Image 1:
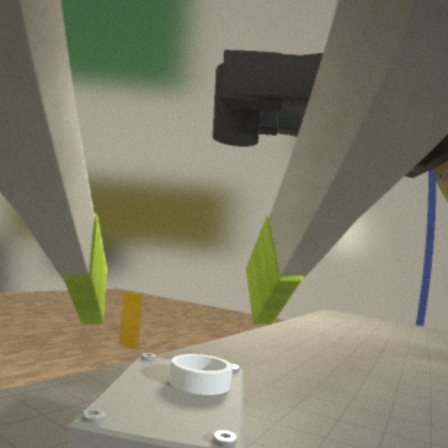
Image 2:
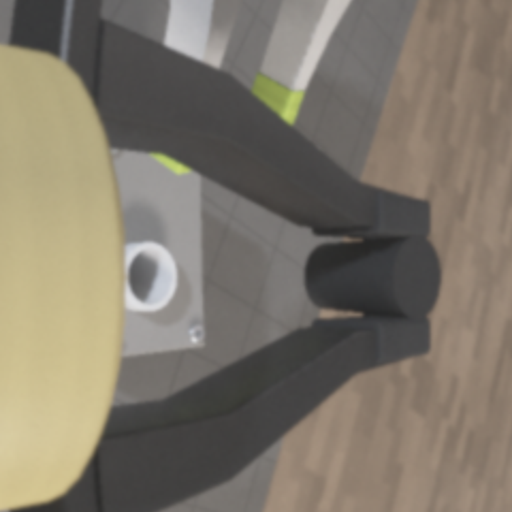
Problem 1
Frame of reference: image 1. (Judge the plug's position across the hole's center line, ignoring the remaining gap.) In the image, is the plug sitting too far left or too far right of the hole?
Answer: Right
